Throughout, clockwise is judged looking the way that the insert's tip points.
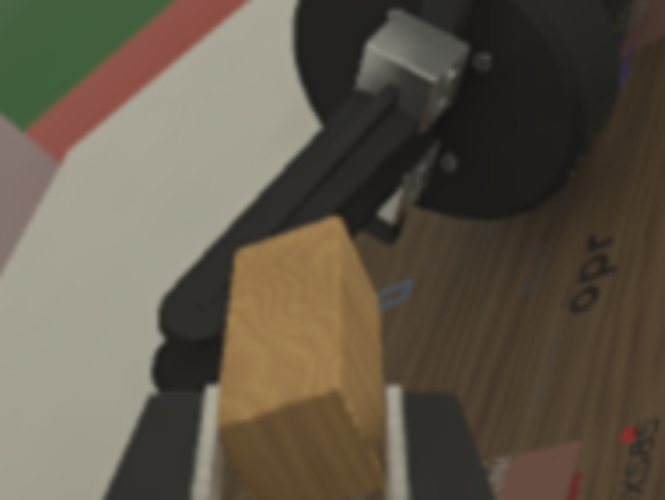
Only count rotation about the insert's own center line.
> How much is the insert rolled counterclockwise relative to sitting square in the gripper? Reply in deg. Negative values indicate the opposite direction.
22
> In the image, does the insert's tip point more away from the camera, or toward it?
Away
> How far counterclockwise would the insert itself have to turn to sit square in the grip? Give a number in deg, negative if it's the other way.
-22
